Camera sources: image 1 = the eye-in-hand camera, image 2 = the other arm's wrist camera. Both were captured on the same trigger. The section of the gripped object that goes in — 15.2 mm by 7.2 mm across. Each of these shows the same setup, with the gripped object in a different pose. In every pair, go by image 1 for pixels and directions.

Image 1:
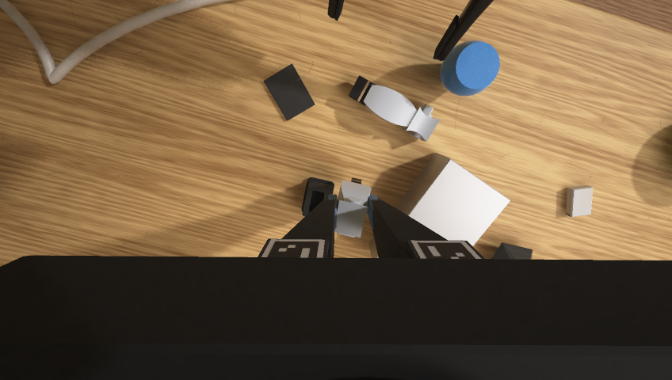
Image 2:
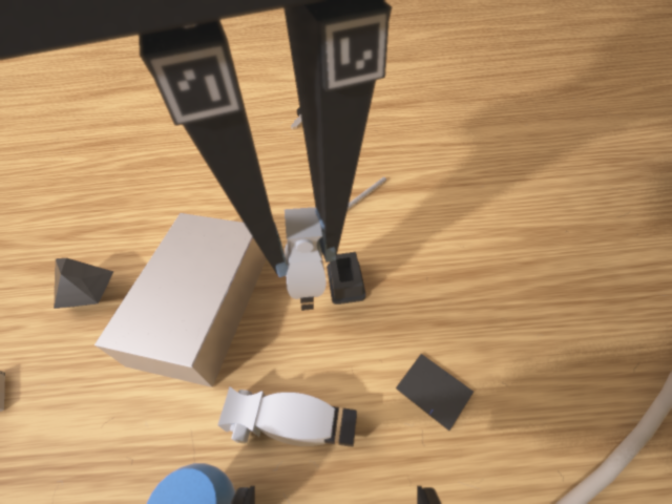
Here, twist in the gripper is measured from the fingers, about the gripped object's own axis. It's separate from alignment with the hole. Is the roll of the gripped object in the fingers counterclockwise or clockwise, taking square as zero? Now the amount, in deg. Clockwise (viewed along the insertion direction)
clockwise, 12°

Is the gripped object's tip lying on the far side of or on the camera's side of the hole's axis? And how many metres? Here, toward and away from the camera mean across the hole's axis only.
camera's side, 0.013 m

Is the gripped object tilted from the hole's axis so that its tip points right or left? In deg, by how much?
right, 5°
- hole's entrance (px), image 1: (316, 202)
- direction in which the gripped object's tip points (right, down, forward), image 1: [0.08, -0.25, 0.96]

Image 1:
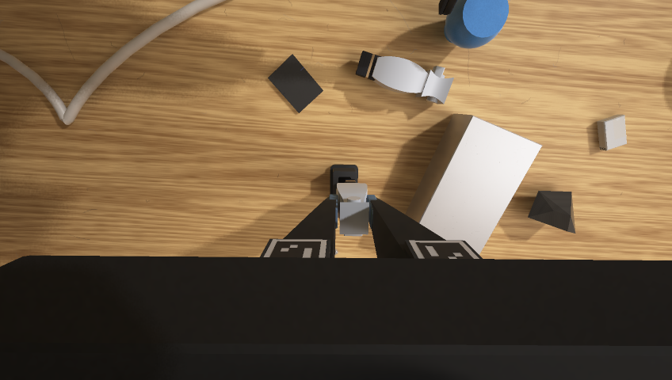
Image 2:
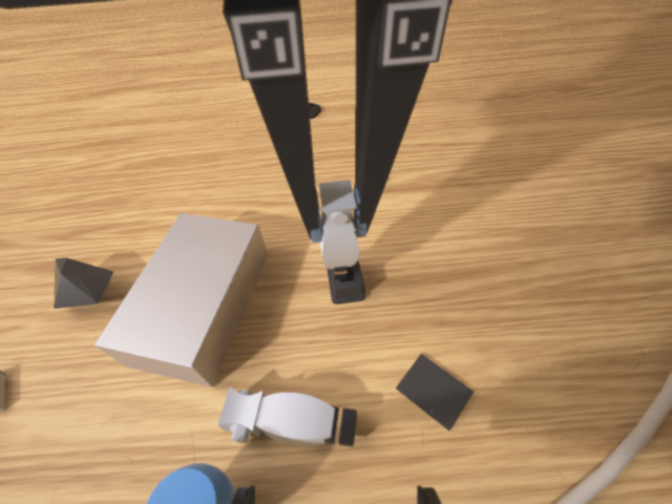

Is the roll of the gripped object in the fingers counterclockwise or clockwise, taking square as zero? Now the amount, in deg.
0°

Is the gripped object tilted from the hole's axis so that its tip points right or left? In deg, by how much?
right, 1°
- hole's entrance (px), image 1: (344, 188)
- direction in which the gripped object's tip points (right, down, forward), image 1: [-0.01, -0.24, 0.97]

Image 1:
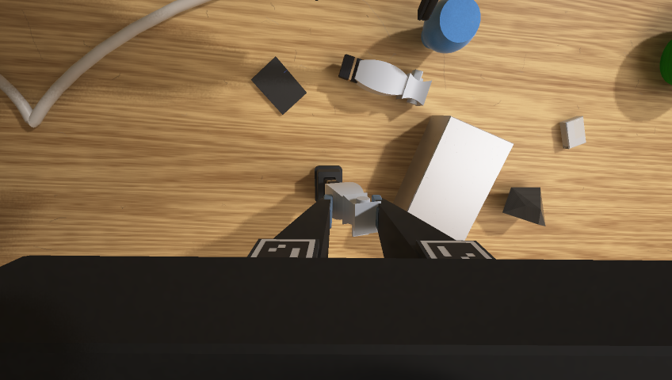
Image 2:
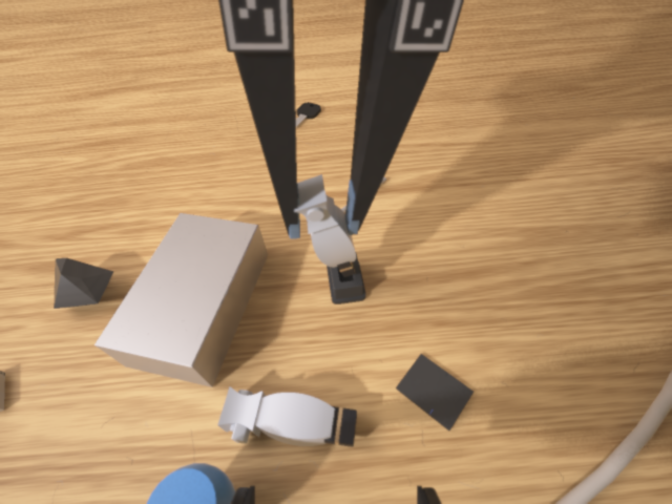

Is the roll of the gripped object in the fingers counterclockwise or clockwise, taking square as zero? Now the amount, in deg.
0°

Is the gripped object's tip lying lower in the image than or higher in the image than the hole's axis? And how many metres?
higher, 0.002 m

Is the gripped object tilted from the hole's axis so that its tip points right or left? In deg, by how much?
left, 16°
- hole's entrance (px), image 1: (329, 188)
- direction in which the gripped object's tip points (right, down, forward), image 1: [-0.37, -0.25, 0.90]

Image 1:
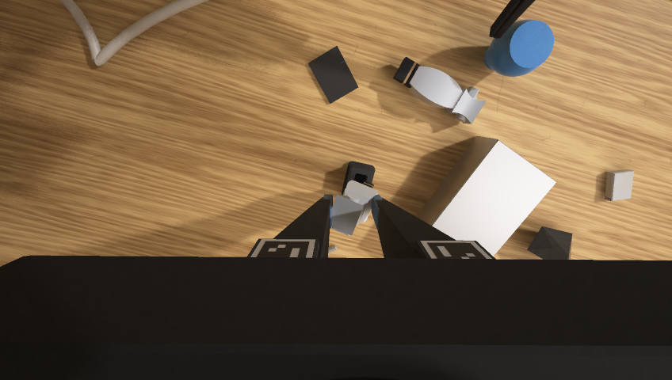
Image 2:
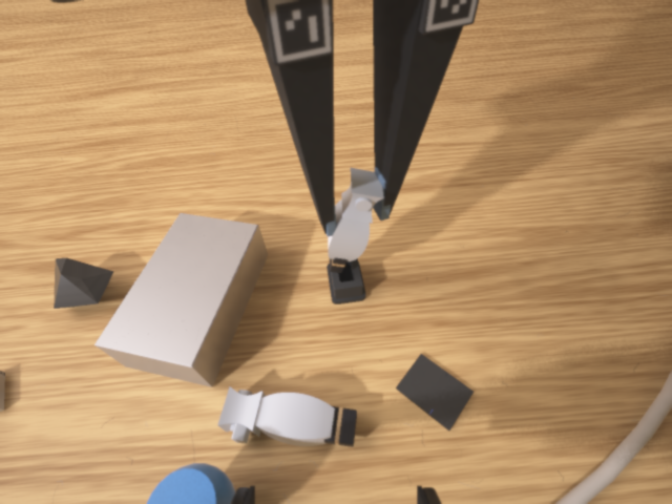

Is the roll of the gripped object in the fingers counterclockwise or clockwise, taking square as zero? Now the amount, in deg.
clockwise, 20°

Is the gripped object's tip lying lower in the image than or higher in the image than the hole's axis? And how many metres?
lower, 0.004 m

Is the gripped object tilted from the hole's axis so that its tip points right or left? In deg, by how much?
right, 16°
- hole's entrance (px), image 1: (359, 185)
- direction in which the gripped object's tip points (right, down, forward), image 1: [0.26, -0.18, 0.95]

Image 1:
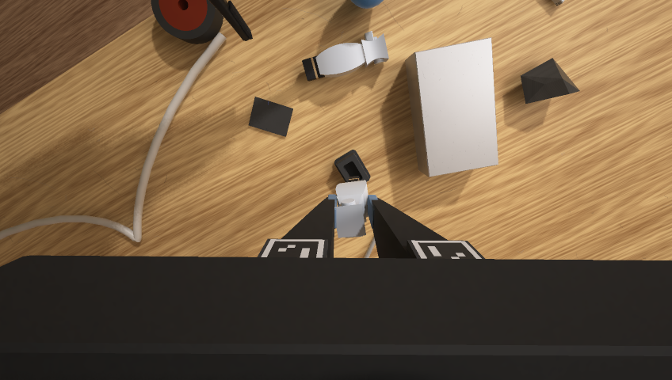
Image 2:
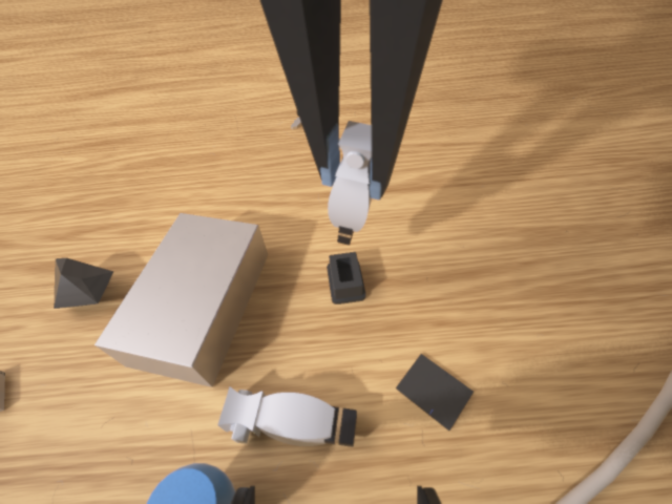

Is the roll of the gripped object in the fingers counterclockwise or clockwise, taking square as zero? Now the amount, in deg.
counterclockwise, 10°

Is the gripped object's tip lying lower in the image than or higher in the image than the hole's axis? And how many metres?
lower, 0.005 m

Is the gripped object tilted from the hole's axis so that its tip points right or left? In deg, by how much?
right, 6°
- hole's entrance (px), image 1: (353, 172)
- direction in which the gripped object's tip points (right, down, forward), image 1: [0.10, -0.30, 0.95]

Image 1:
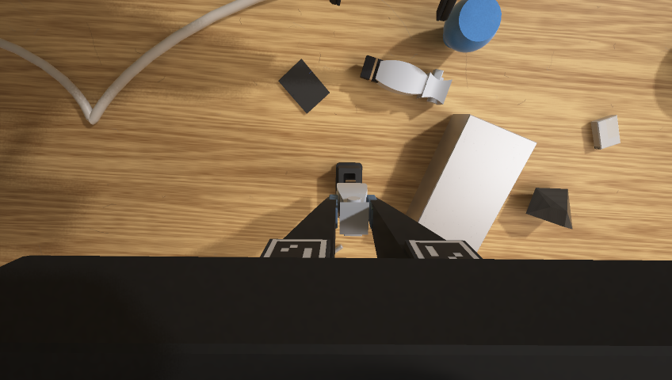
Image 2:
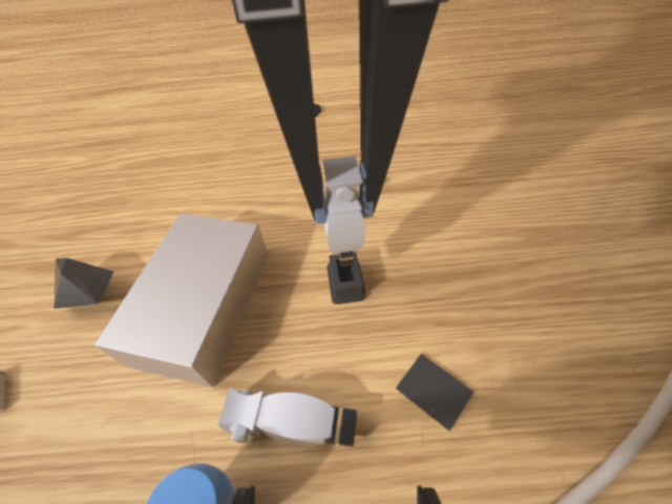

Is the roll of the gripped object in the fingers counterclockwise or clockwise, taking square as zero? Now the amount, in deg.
0°

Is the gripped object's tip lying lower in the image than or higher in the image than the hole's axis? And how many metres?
0.000 m

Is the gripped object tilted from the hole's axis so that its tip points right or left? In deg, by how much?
0°
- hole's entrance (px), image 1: (349, 184)
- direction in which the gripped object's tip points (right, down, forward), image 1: [-0.01, -0.24, 0.97]
